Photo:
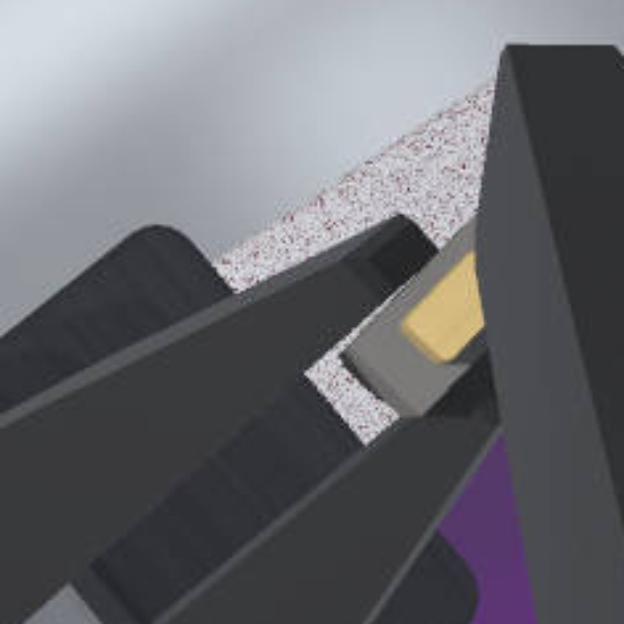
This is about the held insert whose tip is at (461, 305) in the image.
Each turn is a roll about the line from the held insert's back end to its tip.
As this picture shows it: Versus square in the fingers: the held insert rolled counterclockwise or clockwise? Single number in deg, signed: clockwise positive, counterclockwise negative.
-4
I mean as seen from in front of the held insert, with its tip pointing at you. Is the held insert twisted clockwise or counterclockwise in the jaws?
counterclockwise
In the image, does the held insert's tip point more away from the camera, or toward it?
toward
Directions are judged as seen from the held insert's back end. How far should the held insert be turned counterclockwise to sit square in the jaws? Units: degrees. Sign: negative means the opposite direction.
4
